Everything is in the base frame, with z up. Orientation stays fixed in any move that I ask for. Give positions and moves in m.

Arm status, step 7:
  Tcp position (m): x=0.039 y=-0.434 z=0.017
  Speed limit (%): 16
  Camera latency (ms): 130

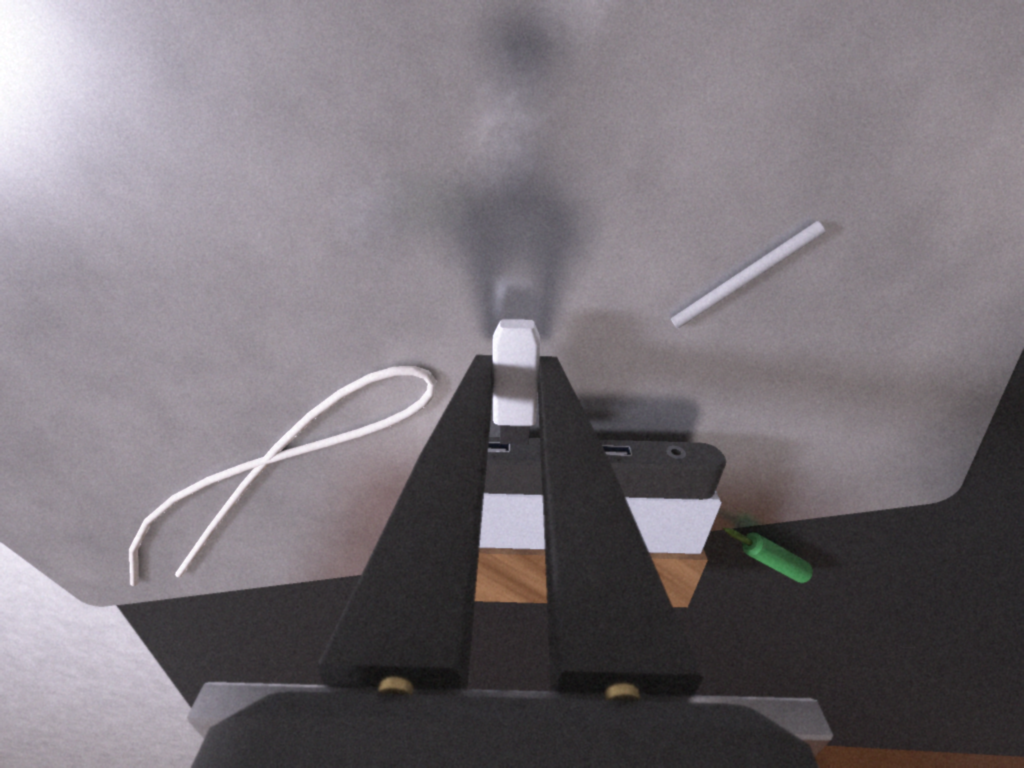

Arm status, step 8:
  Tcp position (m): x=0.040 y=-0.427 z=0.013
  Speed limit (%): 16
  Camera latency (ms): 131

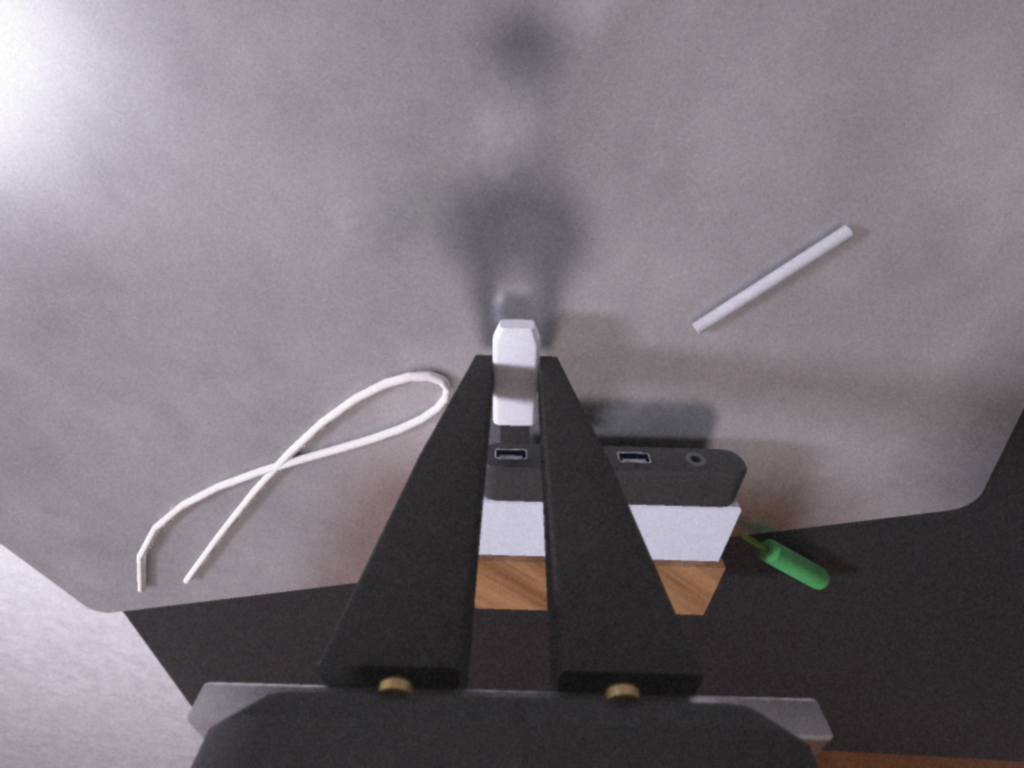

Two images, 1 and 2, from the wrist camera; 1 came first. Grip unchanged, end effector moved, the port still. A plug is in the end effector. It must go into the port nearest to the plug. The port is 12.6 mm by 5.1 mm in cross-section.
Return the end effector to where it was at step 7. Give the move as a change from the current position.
x=-0.001 y=-0.007 z=0.004
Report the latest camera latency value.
131 ms
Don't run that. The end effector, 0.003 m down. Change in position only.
x=0.000 y=0.000 z=-0.003
